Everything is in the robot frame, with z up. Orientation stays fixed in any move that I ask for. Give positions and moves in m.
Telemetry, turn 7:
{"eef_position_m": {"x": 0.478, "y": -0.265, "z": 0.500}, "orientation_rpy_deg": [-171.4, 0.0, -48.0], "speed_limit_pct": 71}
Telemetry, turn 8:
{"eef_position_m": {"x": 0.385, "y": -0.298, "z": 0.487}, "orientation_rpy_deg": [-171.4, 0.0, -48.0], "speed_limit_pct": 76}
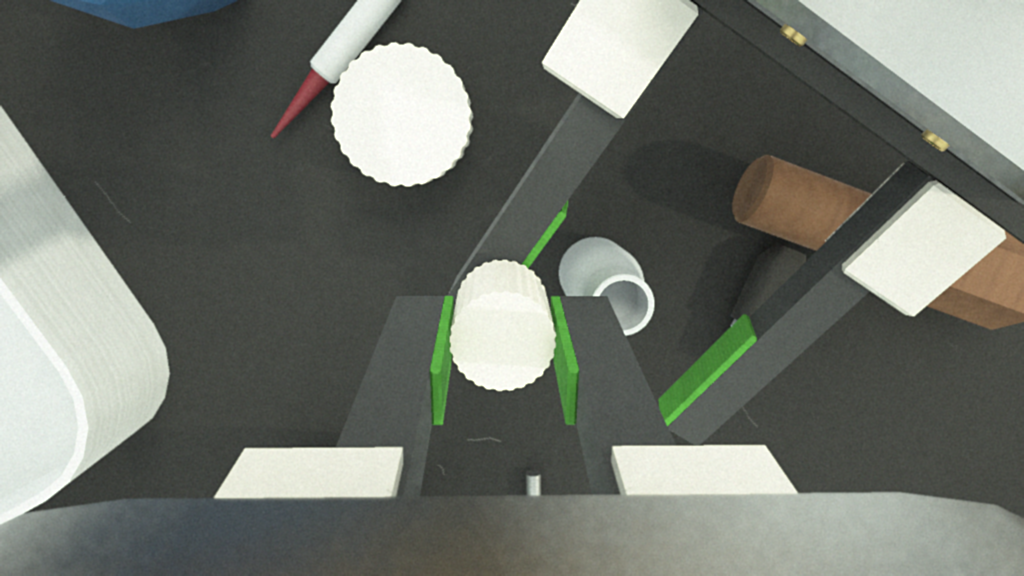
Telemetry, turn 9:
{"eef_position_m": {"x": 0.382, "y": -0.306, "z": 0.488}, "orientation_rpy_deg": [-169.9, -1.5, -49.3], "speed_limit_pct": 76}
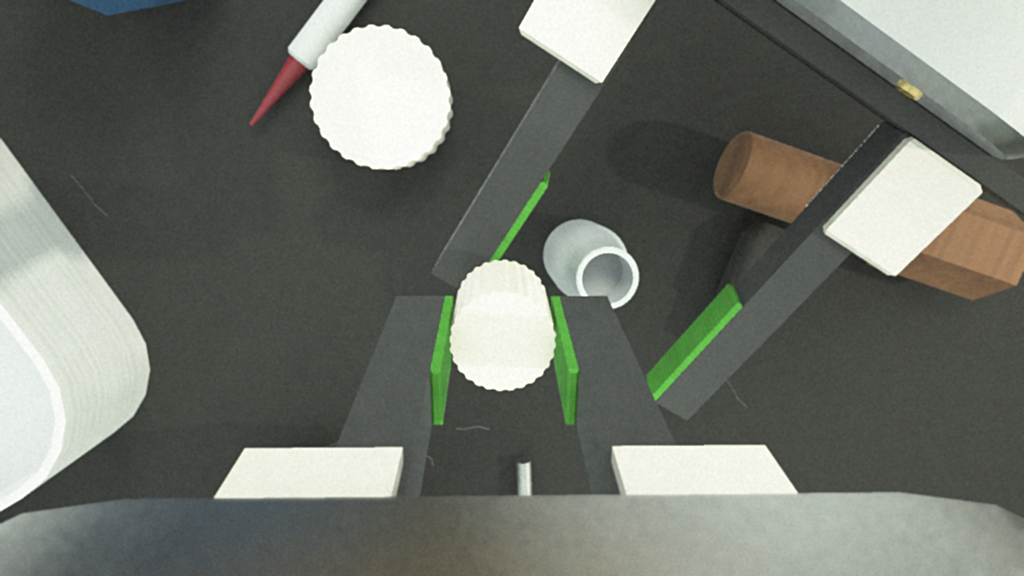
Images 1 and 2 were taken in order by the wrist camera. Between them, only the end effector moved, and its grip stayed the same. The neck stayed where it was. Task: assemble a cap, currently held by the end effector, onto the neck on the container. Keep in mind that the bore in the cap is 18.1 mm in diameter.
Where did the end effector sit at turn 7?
{"x": 0.478, "y": -0.265, "z": 0.500}
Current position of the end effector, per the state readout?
{"x": 0.382, "y": -0.306, "z": 0.488}
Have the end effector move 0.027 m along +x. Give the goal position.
{"x": 0.409, "y": -0.306, "z": 0.488}
